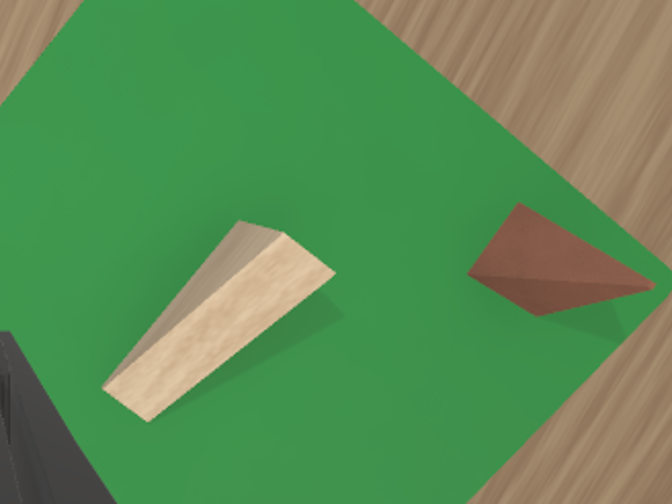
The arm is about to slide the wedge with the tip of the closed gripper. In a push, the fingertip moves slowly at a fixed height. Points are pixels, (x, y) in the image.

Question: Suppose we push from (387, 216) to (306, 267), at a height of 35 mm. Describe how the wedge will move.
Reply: It slides along with almost no turn.
